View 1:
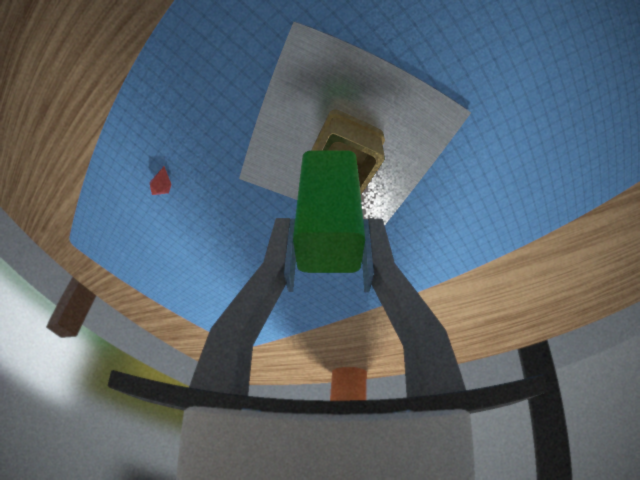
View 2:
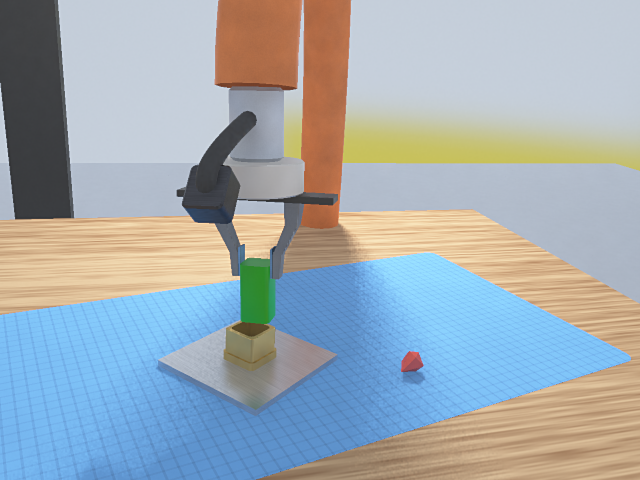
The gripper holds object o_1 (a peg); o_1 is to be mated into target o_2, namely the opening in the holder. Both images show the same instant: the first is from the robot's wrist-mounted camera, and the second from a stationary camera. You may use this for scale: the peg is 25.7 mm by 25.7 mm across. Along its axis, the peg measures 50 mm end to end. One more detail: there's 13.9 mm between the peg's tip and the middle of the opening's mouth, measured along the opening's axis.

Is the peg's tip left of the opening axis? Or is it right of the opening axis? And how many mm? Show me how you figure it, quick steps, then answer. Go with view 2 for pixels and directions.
Tip at [258, 317], opening at [250, 327]
Gap along the axis ≈ 13.9 mm
Pushed straight in, it lands at [257, 332]
Its miss has a component of 7.1 px right
Scale that way ≈ 1.14 px/mm
Offset = 7.1 / 1.14 = 6.2 mm
=> 6.2 mm right

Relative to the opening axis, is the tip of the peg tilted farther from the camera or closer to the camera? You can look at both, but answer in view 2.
closer

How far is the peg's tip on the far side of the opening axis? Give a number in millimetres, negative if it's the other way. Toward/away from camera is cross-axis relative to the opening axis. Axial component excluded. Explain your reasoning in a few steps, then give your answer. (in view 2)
View 2: tip at [258, 317], opening at [250, 327]
View 1: tip at [329, 171], opening at [346, 167]
Let g be the gap along the axis, d the offset away from view 2's camera, and s the offset to the right in view 2
s ≈ 6.2 mm
In view 2 it looks 8.6 mm out along the axis: 0.89 g + 0.46 d = 8.6
In view 1 it looks 2.2 mm out along the axis: 0.53 g + 0.82 d + 0.23 s = 2.2
Solving: g = 13.8 mm, d = -8.0 mm
=> -8.0

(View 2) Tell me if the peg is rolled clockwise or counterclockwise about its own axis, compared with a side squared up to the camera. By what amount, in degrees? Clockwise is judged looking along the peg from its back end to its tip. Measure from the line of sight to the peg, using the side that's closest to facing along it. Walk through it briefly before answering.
Across its tip, its midline runs from [244, 316] to [272, 319]
Square to the camera, that would run from [243, 318] to [273, 317]
So it's rolled about 17° clockwise
=> 17° clockwise

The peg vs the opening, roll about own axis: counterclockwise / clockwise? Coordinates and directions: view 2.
counterclockwise
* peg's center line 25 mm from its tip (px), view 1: [329, 207]
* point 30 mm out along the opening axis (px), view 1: [345, 202]
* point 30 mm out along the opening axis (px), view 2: [251, 296]
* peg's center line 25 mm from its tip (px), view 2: [258, 290]
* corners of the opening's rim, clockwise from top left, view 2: [229, 328], [249, 318], [271, 327], [251, 337]
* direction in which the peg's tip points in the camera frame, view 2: [-0.02, 0.97, 0.23]
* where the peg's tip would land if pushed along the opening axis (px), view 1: [330, 157]
